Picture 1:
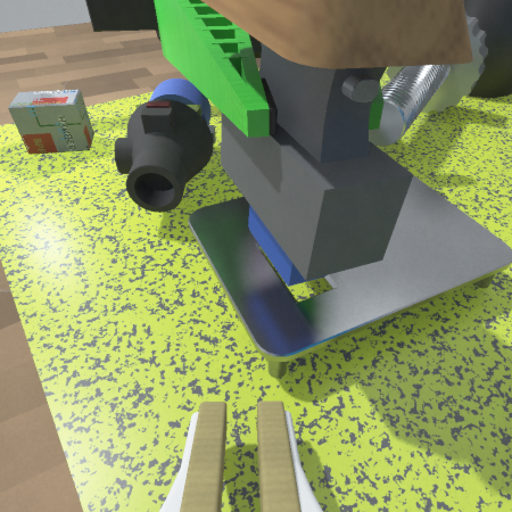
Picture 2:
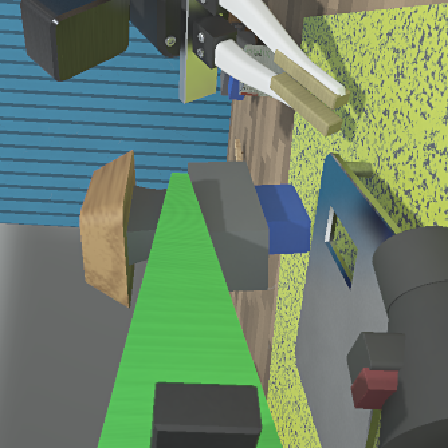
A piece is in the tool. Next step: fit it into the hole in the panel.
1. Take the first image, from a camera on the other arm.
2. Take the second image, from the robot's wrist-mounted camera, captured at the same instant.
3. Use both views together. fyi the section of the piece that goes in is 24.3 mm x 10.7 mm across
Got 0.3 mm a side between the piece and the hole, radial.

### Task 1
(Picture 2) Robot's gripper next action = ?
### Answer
Tilt the piece's back end 5° toward the top of the picture and 3° toward the viewer, pivoting on its leading end. Move the piece 8.0 mm toward the bottom of the picture and 1.9 mm toward the viewer. Then slide it straight in.
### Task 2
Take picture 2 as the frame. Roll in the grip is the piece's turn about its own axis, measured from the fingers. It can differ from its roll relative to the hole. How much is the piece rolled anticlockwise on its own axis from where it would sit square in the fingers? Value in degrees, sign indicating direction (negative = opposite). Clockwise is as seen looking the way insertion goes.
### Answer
16
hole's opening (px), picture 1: (294, 264)
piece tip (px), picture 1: (285, 252)
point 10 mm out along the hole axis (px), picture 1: (296, 237)
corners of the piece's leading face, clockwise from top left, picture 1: (249, 230), (283, 223), (324, 276), (288, 286)
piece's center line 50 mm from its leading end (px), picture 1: (318, 35)
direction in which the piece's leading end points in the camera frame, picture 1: [-0.10, 0.73, 0.67]
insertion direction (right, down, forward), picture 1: [-0.02, 0.71, 0.70]
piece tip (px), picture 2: (301, 216)
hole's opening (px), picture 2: (339, 245)
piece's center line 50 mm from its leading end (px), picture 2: (138, 221)
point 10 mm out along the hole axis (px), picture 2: (306, 243)
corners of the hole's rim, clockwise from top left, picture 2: (330, 209), (356, 250), (349, 285), (325, 240)
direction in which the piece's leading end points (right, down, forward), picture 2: [1.00, -0.03, 0.00]
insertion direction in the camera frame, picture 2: [1.00, 0.06, 0.03]
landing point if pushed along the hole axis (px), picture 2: (337, 218)
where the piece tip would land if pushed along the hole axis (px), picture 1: (284, 282)
